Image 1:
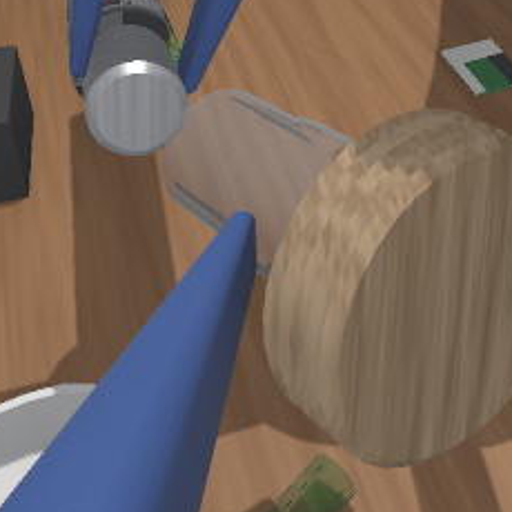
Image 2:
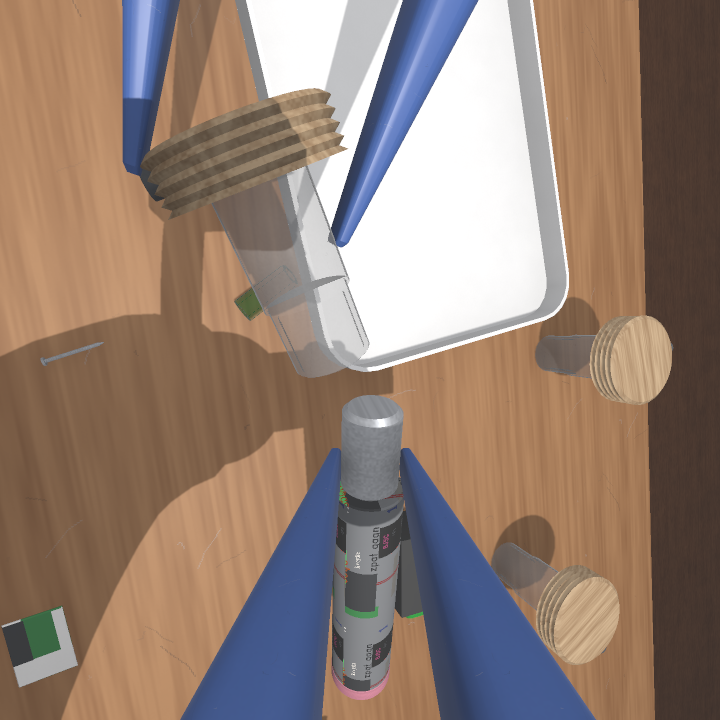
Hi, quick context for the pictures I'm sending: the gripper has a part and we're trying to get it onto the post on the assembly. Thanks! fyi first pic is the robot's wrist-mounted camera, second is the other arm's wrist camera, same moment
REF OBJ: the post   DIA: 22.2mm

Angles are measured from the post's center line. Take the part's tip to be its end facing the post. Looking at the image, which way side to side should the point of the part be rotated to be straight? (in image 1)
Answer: Right

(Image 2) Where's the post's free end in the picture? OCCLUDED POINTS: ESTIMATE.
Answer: [372, 406]

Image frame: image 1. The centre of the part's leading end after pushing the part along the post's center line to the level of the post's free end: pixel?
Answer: [204, 116]

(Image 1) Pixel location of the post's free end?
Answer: [138, 112]

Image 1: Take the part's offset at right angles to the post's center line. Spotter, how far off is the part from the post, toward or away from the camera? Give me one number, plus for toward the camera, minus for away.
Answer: -5.9 mm

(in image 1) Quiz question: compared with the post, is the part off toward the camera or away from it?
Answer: Away from it

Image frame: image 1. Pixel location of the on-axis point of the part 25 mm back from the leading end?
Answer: [288, 194]

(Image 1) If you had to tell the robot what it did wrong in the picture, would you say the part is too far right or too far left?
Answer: I'd say it's too far right.

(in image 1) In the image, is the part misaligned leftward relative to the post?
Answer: No

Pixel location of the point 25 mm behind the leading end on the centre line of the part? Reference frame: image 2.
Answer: [303, 287]

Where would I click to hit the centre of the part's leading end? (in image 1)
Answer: [218, 150]

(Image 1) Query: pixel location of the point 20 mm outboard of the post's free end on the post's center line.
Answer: [146, 147]

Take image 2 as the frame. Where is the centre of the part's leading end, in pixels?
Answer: [332, 355]

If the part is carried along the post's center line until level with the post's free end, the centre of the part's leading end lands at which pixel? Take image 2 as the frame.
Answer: [332, 407]

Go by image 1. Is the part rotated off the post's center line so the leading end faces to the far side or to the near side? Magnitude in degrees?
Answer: 6 degrees to the near side

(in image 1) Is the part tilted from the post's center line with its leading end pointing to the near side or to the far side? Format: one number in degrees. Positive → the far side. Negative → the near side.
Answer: -6

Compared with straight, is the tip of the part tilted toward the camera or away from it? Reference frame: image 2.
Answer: The tip is tilted 5° away from the camera.

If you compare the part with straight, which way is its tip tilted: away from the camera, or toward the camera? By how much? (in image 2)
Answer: Away from the camera, 5 degrees
